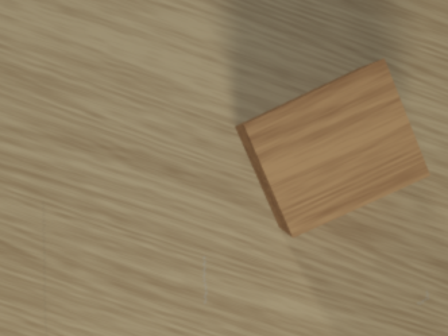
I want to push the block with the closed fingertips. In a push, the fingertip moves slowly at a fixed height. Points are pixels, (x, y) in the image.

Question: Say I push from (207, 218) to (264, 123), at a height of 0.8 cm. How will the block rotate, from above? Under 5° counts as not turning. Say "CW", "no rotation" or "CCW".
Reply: CW
